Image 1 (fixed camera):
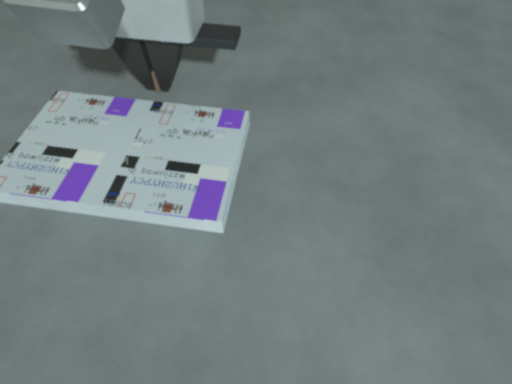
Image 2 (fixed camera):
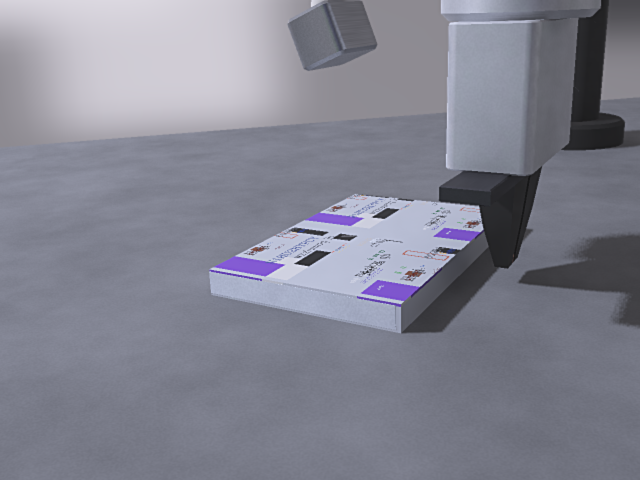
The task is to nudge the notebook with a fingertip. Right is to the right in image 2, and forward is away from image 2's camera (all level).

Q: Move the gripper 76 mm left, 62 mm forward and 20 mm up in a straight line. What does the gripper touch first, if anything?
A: The notebook
